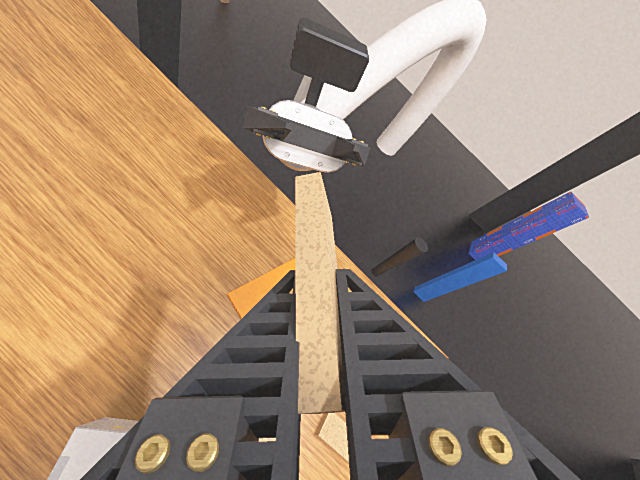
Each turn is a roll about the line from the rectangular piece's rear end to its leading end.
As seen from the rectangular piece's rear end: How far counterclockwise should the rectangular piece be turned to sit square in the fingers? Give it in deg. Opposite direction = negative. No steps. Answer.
-11

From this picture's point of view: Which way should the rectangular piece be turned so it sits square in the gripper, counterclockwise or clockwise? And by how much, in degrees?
Clockwise, 11 deg

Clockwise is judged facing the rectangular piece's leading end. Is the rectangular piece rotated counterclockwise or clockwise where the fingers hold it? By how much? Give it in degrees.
Clockwise, 11 deg
